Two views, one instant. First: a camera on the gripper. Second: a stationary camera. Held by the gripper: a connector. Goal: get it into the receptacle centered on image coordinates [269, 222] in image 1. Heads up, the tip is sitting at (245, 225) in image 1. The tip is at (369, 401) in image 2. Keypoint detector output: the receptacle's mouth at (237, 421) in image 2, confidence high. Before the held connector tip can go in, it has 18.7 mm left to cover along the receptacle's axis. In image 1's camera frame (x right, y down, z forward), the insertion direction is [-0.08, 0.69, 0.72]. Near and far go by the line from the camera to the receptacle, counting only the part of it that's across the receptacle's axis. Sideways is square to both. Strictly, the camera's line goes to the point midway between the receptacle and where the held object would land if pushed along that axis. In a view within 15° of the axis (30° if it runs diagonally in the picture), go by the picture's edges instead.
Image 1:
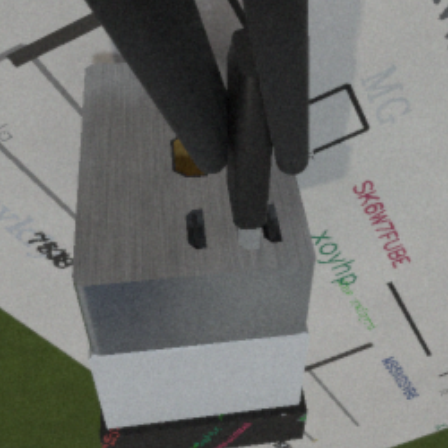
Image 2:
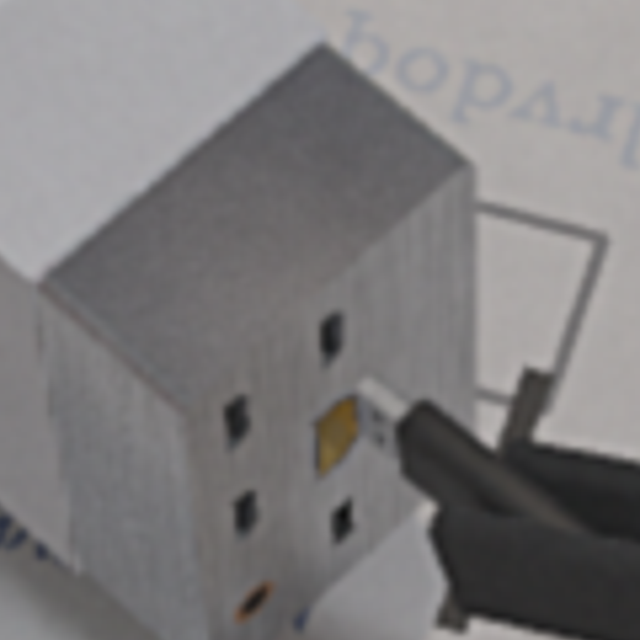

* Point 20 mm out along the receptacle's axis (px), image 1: (273, 167)
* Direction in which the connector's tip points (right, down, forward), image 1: [-0.09, 0.63, 0.77]
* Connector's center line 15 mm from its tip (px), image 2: (444, 461)
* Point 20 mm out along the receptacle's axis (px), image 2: (333, 505)
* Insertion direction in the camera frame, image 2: [-0.71, -0.59, 0.37]
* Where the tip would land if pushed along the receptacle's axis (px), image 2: (277, 322)
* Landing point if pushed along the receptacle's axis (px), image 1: (243, 276)

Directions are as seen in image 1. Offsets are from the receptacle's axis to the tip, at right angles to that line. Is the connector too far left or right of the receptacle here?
left

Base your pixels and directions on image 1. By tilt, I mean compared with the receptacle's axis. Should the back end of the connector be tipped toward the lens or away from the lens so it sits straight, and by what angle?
Away from the lens, 5°

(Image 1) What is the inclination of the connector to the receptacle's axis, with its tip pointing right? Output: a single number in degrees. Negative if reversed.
-1

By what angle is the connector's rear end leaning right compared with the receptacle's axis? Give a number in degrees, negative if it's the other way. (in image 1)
1

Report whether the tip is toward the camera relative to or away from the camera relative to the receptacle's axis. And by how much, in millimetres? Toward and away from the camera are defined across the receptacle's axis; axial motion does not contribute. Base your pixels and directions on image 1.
Toward, 19 mm

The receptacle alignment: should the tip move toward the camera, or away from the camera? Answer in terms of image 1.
Away
